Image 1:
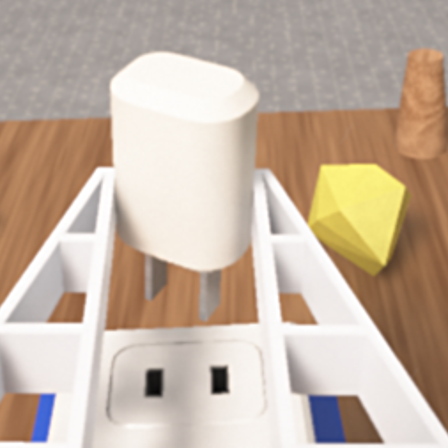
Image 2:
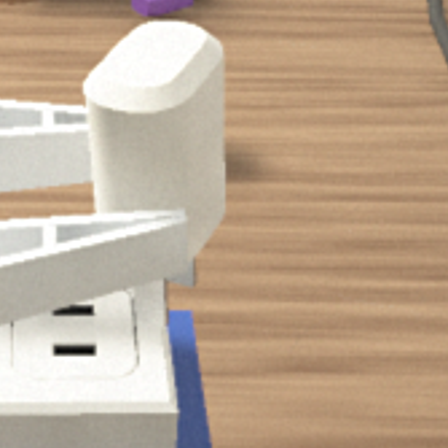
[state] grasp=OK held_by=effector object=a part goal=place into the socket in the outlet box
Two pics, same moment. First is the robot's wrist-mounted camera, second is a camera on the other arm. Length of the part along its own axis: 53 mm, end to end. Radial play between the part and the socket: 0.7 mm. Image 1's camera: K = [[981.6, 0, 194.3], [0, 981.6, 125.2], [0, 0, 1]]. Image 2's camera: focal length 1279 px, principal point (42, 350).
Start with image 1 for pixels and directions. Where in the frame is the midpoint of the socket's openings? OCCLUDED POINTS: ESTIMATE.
(187, 381)
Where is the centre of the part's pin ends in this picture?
(182, 302)
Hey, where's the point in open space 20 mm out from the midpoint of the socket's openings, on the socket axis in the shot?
(180, 295)
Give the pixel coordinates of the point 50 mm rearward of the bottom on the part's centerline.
(184, 90)
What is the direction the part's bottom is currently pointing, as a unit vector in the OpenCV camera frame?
[-0.01, 0.86, 0.51]
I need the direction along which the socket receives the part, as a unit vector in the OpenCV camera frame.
[0.05, 0.90, 0.43]
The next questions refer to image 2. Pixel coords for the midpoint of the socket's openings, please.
(73, 329)
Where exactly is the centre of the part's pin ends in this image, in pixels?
(166, 302)
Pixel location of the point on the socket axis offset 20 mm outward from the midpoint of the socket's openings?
(73, 242)
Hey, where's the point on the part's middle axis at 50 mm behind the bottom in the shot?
(154, 69)
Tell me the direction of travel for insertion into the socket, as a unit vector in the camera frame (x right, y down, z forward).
[0.01, 0.79, 0.62]
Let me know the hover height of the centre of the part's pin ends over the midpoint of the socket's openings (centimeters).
0.57 cm
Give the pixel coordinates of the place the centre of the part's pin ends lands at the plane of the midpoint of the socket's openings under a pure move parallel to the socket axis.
(165, 326)
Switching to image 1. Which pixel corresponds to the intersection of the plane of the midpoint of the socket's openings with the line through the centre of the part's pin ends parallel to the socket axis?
(184, 324)
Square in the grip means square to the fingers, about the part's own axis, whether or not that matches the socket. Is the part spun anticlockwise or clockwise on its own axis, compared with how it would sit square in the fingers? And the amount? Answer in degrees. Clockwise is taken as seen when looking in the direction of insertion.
Clockwise, 29°
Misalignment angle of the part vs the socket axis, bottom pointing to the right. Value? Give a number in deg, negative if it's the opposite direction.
-3
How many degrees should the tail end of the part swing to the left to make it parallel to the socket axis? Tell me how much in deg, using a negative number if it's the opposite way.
3
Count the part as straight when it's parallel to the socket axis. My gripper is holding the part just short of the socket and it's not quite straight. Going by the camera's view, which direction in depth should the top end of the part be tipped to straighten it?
Away from the camera
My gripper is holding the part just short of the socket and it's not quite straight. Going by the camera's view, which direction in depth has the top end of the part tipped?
Toward the camera
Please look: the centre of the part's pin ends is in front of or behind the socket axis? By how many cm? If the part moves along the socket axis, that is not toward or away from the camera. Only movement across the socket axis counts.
Behind, 1.78 cm
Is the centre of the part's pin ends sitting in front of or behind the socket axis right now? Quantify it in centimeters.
Behind, 1.78 cm
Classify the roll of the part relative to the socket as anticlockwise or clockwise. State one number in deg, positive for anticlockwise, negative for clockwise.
-29
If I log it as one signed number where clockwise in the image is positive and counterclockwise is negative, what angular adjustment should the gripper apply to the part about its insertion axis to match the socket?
-29°
